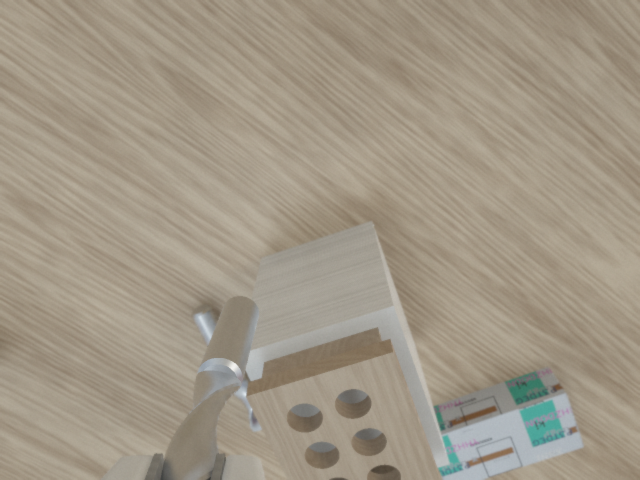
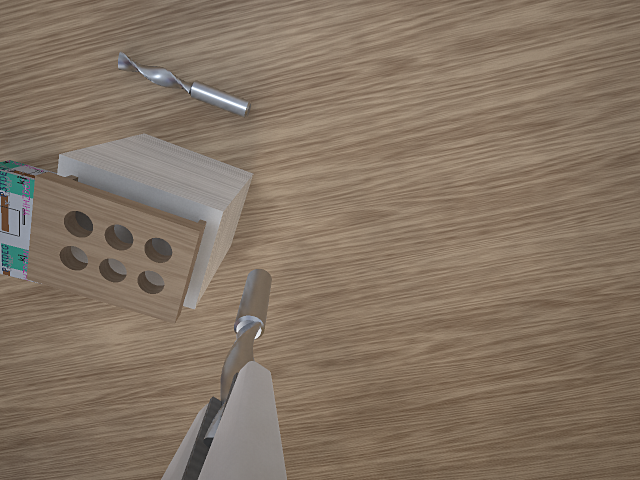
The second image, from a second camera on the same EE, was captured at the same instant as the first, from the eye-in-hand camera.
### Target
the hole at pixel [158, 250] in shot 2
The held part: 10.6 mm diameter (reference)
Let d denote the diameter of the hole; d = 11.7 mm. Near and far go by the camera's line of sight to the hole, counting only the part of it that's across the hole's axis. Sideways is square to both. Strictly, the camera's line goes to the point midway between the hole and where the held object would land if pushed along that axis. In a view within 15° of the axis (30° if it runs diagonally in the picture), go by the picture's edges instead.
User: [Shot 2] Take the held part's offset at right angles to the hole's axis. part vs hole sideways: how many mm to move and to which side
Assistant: 41.9 mm, left

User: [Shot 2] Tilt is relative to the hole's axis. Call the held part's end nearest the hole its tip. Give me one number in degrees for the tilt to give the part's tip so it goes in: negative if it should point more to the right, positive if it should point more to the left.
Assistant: -3°

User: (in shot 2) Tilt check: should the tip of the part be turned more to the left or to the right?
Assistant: right

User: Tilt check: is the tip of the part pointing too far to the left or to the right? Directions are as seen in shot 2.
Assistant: left
